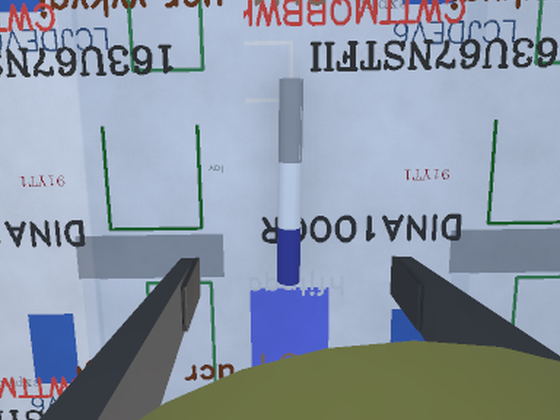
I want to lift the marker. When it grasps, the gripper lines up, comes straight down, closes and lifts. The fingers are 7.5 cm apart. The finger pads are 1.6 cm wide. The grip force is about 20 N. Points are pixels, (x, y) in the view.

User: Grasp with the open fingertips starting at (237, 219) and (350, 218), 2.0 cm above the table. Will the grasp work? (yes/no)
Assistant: no
